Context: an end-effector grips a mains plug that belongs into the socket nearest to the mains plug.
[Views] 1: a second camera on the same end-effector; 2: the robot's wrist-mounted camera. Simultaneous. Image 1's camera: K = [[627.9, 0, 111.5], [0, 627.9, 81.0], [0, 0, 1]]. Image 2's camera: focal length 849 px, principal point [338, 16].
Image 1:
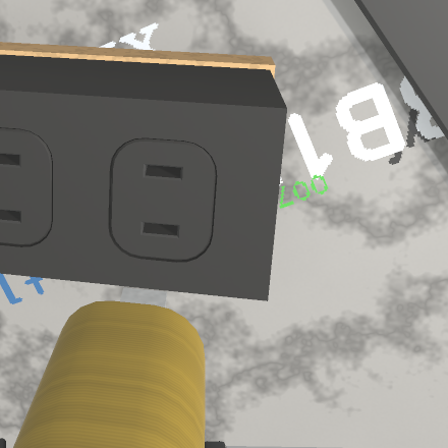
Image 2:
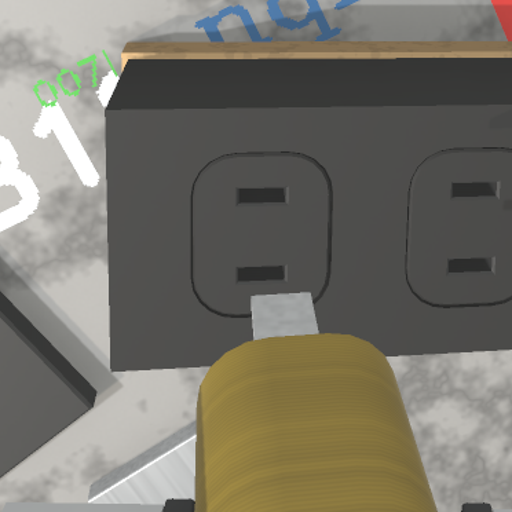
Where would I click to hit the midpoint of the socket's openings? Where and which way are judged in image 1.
[161, 201]
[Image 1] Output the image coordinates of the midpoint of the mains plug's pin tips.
[143, 333]
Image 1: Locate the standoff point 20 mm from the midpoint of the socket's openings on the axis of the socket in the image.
[153, 251]
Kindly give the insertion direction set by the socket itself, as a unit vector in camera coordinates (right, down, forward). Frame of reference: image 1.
[0.14, -0.24, 0.96]
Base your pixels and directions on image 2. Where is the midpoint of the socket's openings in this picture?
[262, 236]
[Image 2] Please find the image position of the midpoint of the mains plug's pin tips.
[280, 349]
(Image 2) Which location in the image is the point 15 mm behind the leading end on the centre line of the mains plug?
[293, 452]
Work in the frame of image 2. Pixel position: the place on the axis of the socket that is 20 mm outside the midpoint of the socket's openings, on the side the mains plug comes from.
[270, 302]
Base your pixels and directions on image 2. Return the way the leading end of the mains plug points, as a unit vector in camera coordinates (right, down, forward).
[-0.15, -0.26, 0.95]
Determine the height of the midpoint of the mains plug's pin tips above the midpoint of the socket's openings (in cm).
3.72
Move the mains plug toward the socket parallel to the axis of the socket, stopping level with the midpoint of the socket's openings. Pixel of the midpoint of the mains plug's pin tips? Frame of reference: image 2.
[262, 212]
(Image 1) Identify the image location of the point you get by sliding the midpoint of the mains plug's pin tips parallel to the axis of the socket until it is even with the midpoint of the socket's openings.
[160, 218]
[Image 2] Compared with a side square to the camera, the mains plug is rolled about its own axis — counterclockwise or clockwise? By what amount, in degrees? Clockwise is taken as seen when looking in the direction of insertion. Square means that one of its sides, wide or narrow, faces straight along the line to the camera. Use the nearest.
7° clockwise
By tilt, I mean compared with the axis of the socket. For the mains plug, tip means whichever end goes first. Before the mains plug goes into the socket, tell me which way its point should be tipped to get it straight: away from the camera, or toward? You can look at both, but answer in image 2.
Away
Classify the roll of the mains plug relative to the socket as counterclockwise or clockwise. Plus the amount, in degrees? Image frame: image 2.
1° counterclockwise
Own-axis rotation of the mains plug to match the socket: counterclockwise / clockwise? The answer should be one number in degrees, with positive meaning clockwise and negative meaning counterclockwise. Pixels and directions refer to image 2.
1
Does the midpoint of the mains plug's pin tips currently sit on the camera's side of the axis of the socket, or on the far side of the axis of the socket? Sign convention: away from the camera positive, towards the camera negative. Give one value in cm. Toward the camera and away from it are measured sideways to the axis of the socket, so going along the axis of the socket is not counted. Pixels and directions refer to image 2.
-0.37
